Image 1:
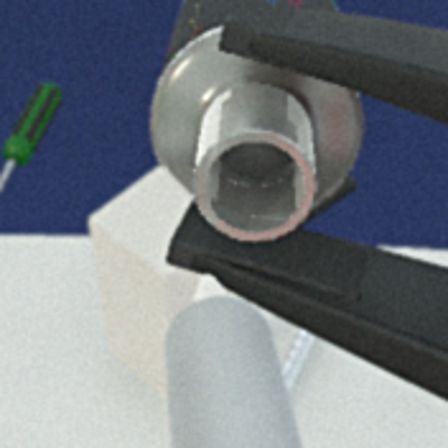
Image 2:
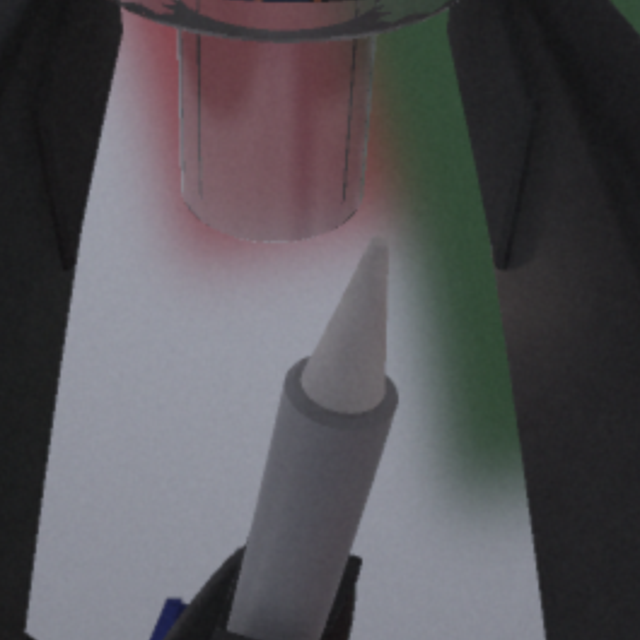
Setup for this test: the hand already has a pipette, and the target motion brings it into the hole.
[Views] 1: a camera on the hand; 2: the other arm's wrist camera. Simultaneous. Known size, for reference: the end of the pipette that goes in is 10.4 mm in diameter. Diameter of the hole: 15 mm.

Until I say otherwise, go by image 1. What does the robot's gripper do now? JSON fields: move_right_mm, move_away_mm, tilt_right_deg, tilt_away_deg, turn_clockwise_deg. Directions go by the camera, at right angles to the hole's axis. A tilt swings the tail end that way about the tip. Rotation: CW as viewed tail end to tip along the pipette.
{"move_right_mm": 6.1, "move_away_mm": -11.2, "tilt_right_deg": -6, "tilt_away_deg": 6, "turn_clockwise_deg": 0}
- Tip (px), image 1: [207, 281]
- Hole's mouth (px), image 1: [254, 187]
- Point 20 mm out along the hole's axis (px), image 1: [253, 244]
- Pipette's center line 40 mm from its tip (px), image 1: [229, 408]
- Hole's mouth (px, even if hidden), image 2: [272, 188]
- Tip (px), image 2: [379, 241]
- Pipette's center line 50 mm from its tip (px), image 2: [304, 526]
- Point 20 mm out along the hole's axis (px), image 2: [268, 327]
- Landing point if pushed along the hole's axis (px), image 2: [387, 168]
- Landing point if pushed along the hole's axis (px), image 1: [210, 250]
